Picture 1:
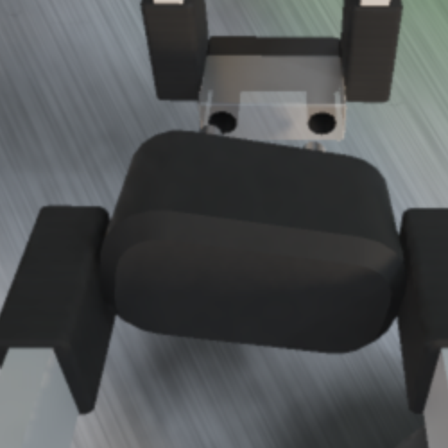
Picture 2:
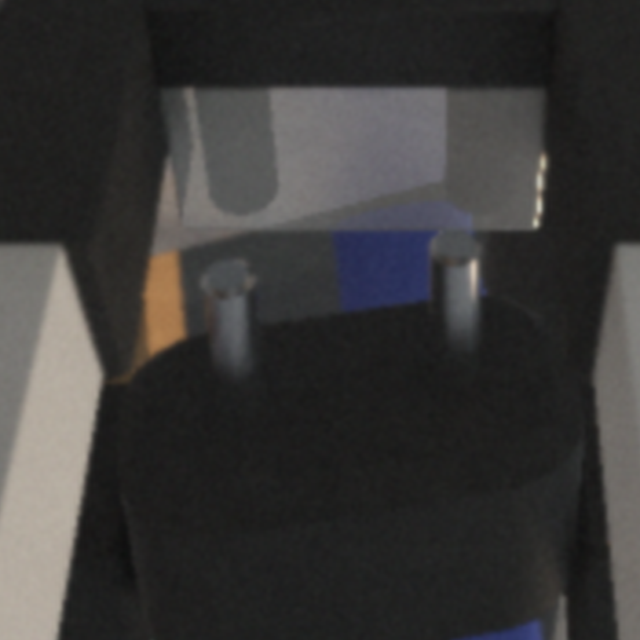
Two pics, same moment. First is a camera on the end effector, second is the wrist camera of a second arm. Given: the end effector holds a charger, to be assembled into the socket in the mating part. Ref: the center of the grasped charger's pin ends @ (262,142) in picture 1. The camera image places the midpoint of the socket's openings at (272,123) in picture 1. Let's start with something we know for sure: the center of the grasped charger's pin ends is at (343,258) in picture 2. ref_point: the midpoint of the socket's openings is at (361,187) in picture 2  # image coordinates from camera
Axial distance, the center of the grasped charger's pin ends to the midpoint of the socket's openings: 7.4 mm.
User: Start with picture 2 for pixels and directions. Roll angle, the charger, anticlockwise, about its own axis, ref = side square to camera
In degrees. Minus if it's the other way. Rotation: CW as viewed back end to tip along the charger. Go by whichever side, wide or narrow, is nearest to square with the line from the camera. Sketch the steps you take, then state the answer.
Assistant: Across its tip, its midline runs from (202,278) to (479,239)
Square to the camera, that would run from (202,269) to (481,248)
So it's rolled about 5° clockwise
Answer: -5
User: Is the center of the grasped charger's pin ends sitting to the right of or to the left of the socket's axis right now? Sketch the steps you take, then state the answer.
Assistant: Tip at (343,258), socket at (361,187)
Gap along the axis ≈ 7.4 mm
Pushed straight in, it lands at (339,202)
Its miss has a component of 22.9 px to the left
Scale that way ≈ 12.54 px/mm
Offset = 22.9 / 12.54 = 1.8 mm
Answer: left
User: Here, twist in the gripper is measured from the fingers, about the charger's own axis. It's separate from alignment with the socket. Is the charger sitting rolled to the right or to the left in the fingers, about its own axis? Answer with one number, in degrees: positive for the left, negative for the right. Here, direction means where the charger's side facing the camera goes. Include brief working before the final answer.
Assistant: Across its tip, its midline runs from (202,278) to (479,239)
Square in the fingers, that would run from (203,260) to (482,257)
So it's rolled about 10° to the right
Answer: -10
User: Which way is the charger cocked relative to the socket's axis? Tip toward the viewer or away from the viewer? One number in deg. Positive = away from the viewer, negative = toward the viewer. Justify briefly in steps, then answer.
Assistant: Tip at (343,258)
30 mm back along its center line: (355,493)
If it were straight, that would be at (354,448)
The difference has a component of 47.3 px toward the viewer
At about 10.07 px/mm, that's 47.3 / 10.07 = 4.7 mm
Its back end leans asin(4.7 / 30) = 9° that way, so its tip points away from the viewer
Answer: 9
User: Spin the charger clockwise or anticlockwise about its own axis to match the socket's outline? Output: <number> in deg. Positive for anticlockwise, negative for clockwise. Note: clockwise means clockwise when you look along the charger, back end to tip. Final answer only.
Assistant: 10
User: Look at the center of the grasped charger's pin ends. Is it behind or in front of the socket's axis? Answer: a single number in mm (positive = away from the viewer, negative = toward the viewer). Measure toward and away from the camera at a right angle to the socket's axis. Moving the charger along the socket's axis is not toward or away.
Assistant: -1.4
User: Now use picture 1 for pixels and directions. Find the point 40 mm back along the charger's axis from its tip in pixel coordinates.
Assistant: (253,299)
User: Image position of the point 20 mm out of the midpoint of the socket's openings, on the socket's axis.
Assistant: (269,197)
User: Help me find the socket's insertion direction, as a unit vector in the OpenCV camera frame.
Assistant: [-0.01, -0.67, 0.74]
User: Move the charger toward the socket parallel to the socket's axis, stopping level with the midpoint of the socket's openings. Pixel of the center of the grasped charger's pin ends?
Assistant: (263,116)
